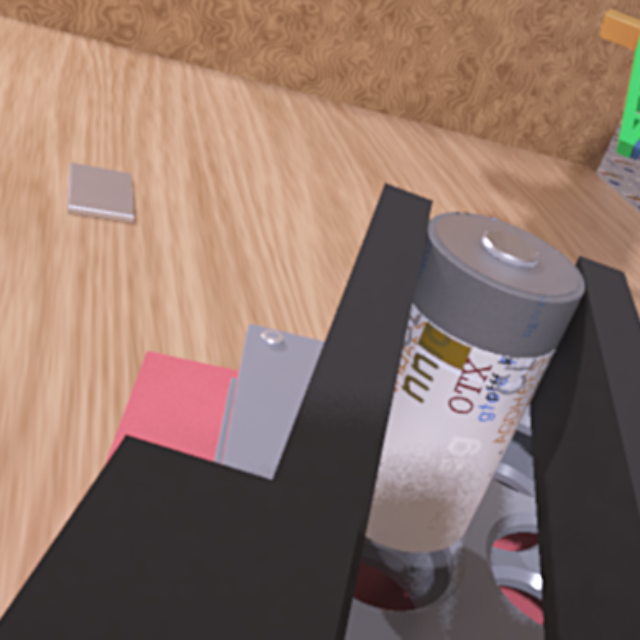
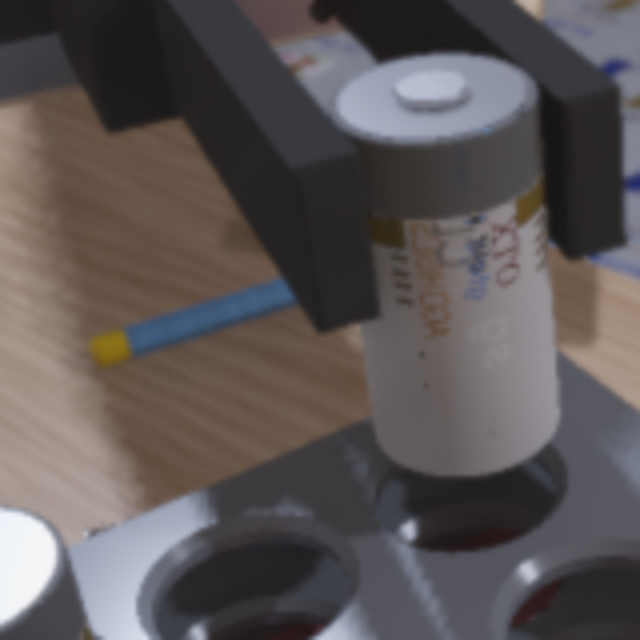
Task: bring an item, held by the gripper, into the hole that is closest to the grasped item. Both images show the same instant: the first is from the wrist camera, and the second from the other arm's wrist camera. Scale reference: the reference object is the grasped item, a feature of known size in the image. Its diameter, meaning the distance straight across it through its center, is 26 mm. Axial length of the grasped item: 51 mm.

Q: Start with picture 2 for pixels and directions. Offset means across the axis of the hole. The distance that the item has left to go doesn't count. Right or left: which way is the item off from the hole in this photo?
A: It's off to the right.

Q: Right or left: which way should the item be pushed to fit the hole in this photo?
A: It should be pushed to the left.
